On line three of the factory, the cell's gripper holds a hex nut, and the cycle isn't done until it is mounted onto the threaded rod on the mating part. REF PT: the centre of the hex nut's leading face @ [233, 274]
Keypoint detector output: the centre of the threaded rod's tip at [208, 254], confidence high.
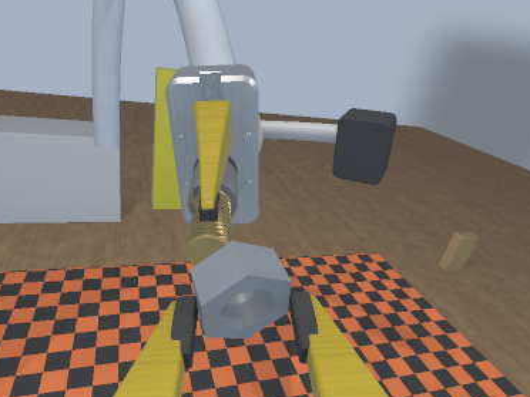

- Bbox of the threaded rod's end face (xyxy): [187, 237, 228, 270]
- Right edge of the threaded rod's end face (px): [229, 254]
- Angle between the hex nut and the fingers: 18 degrees
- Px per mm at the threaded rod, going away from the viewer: 1.8
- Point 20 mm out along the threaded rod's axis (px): [205, 286]
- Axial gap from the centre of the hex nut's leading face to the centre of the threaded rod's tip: 17.2 mm
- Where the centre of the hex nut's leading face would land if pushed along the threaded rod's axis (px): [233, 247]
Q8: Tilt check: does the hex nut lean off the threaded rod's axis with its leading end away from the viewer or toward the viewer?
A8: Toward
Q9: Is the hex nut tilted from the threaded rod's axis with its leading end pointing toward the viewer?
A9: Yes
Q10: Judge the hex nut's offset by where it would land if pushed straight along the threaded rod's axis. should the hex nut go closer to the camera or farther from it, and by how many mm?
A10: farther from the camera, 4.1 mm
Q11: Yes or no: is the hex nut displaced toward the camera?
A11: Yes
